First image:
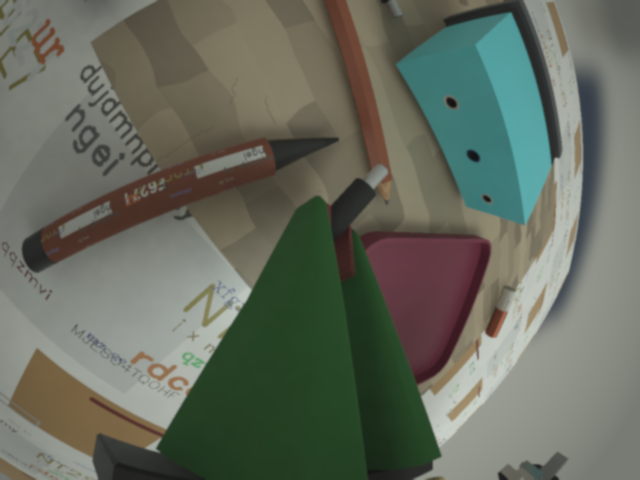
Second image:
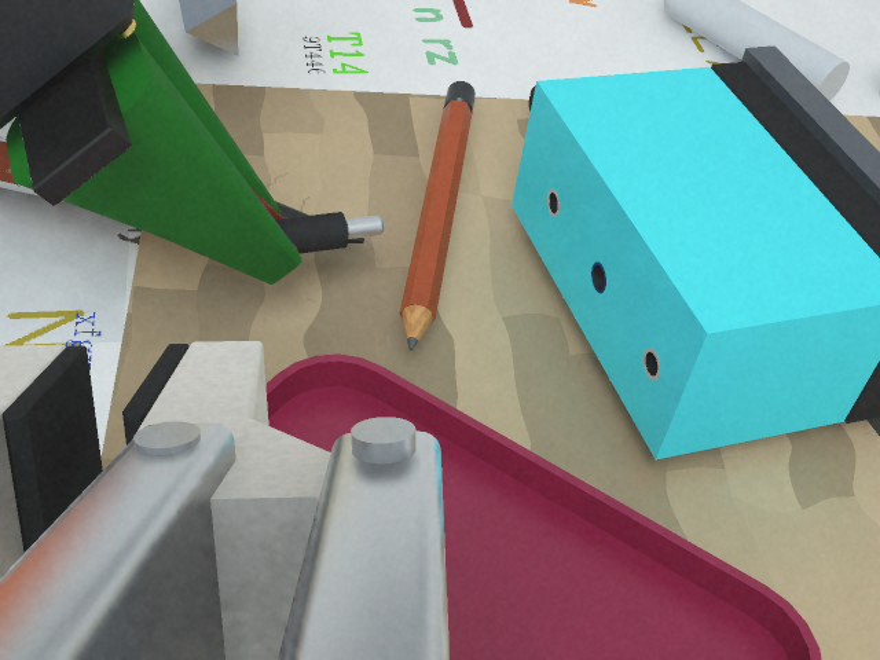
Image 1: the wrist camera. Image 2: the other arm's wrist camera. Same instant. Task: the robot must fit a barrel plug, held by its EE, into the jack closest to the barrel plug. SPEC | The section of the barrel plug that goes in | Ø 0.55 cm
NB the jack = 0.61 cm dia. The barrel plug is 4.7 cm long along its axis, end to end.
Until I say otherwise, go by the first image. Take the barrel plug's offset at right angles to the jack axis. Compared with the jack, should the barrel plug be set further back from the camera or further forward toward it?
Further forward
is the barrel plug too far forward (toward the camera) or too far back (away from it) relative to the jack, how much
too far back, 0.8 mm
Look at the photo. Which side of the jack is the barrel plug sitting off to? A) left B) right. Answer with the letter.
A
